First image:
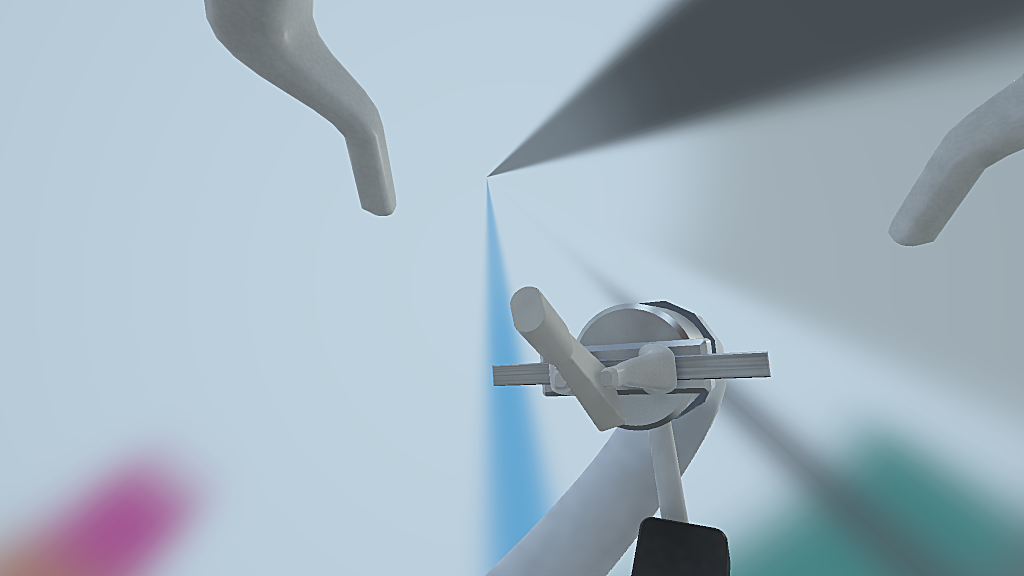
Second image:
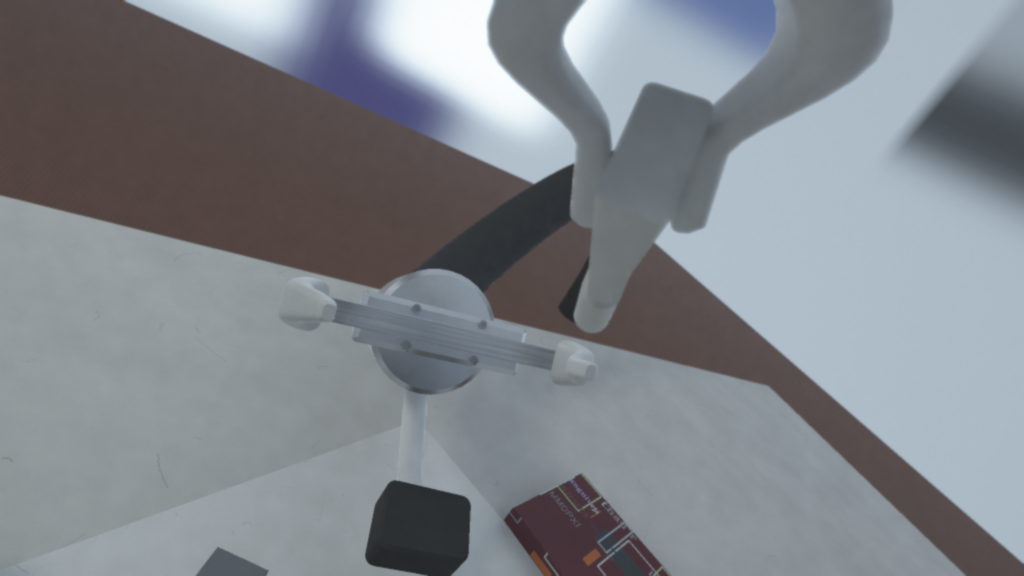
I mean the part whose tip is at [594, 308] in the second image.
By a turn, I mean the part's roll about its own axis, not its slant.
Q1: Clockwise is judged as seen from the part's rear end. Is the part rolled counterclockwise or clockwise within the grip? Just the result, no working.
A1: clockwise

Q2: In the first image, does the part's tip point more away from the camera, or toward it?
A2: toward

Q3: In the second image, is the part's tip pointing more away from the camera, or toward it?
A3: away
